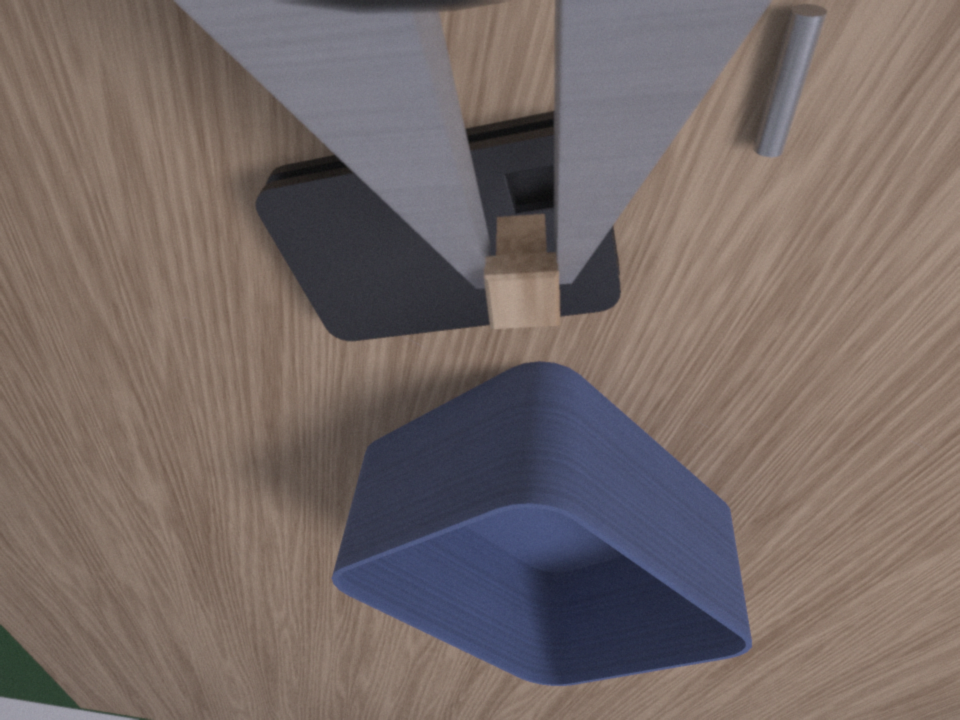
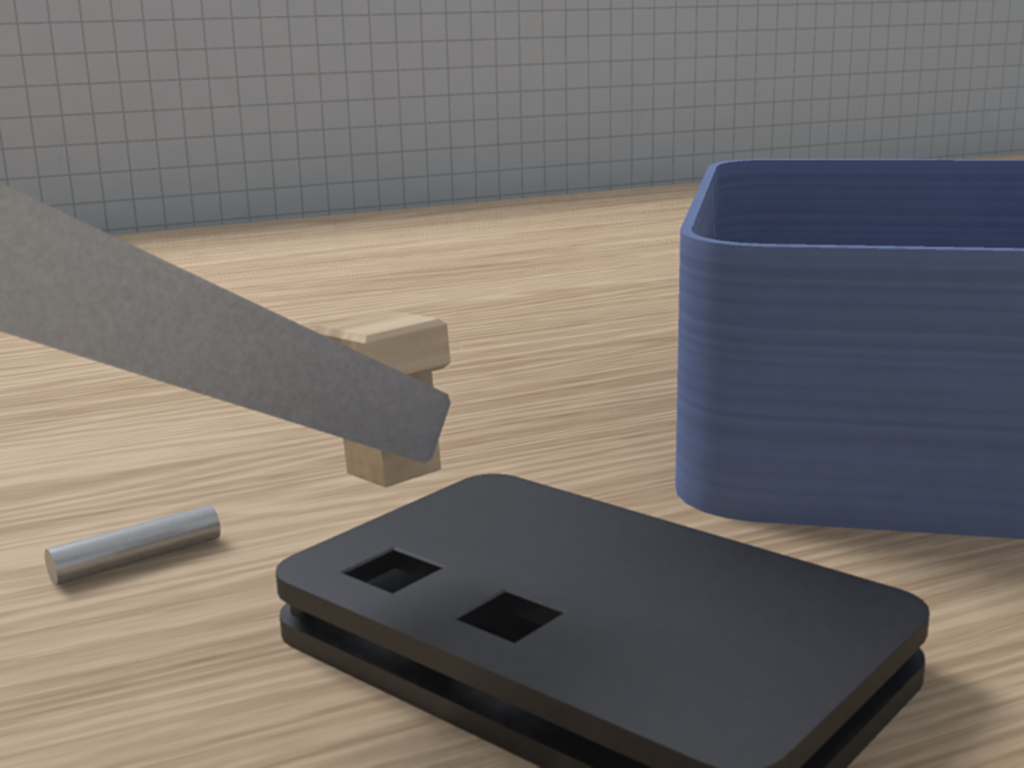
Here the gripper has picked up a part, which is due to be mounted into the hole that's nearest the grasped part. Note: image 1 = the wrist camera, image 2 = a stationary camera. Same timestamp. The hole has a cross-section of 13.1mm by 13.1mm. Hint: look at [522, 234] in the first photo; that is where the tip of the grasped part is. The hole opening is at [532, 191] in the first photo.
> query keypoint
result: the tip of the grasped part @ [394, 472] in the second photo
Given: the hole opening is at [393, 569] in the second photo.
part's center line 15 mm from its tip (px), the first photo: [522, 271]
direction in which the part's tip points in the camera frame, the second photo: [0.08, 0.97, 0.25]
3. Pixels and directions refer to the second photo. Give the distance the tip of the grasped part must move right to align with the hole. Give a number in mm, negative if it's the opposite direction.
-1.1
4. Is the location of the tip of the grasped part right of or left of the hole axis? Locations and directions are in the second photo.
right
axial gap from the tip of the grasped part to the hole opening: 19.5 mm
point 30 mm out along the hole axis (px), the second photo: [384, 413]
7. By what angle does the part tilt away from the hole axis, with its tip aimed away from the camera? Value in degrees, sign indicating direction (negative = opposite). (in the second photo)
-3
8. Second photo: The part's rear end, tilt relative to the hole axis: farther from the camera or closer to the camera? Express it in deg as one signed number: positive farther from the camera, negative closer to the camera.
3
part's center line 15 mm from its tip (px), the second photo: [385, 390]
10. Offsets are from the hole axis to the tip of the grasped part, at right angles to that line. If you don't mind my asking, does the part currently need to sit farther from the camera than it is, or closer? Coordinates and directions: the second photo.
farther
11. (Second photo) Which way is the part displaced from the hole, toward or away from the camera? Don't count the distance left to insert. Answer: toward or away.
toward
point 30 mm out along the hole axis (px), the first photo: [526, 259]
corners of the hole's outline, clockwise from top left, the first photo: [504, 175], [551, 166], [560, 207], [515, 214]
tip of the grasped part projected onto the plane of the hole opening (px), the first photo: [526, 192]
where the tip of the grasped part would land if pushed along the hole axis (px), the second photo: [399, 572]
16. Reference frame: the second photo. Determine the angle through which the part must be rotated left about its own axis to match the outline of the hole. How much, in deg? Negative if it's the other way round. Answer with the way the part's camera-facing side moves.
-9
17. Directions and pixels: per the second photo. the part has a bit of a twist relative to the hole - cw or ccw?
cw
